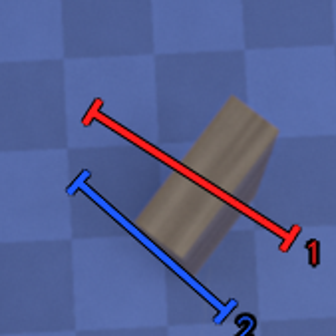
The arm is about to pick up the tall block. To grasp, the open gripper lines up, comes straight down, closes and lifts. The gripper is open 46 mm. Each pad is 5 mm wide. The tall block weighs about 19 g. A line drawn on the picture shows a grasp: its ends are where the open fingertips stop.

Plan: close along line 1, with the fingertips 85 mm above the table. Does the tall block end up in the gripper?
No
